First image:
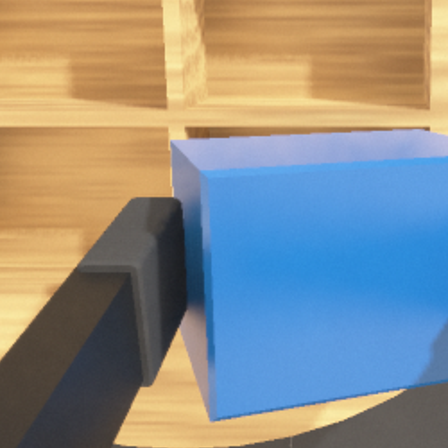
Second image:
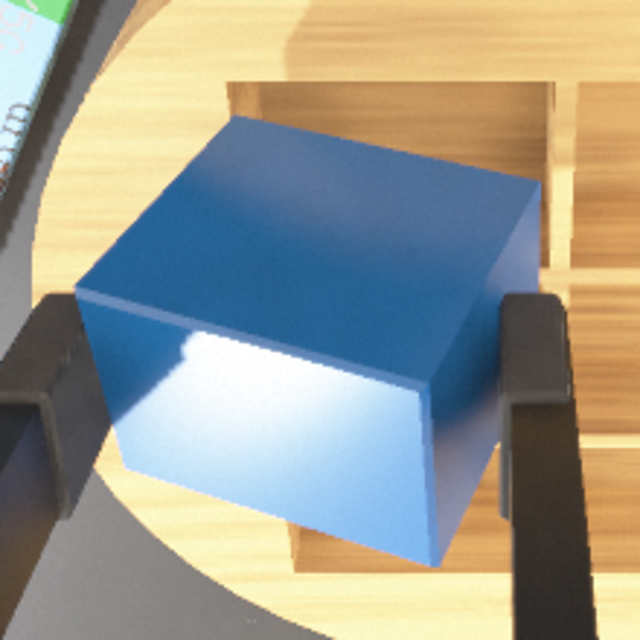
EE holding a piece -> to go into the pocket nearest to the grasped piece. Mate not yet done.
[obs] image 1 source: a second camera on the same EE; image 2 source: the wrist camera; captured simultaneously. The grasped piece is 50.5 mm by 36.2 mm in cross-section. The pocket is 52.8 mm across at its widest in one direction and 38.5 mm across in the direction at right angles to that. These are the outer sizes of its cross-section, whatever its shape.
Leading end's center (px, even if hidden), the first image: (302, 222)
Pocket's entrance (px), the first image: (308, 213)
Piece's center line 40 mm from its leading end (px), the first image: (369, 275)
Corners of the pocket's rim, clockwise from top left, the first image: (184, 126), (430, 126), (427, 296), (192, 296)
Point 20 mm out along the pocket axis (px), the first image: (299, 238)
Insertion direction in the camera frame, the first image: [0.00, -0.18, 0.98]
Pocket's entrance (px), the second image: (395, 179)
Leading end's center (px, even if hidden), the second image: (391, 234)
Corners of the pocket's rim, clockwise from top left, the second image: (225, 80), (555, 80), (549, 268), (251, 268)
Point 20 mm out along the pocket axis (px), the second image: (387, 253)
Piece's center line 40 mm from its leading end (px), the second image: (270, 414)
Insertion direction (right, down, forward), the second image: [0.00, -0.55, 0.83]
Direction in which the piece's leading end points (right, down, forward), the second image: [0.35, -0.56, 0.75]
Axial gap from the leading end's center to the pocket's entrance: 13.3 mm
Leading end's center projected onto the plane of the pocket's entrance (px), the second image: (396, 186)
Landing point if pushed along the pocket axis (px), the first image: (308, 207)

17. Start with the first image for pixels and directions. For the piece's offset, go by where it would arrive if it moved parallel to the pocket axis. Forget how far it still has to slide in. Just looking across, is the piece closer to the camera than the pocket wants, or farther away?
closer

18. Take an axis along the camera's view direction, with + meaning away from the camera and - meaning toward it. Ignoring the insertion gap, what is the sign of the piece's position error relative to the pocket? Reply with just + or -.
-

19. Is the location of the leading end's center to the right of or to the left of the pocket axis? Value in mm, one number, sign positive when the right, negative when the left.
-0.5

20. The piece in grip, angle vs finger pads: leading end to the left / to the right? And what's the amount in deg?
Left, 20 degrees

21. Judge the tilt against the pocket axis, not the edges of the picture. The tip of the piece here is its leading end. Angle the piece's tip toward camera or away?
toward

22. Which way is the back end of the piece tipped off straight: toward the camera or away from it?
The back end is tipped toward the camera.

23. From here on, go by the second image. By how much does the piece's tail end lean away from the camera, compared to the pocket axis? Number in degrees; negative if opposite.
6
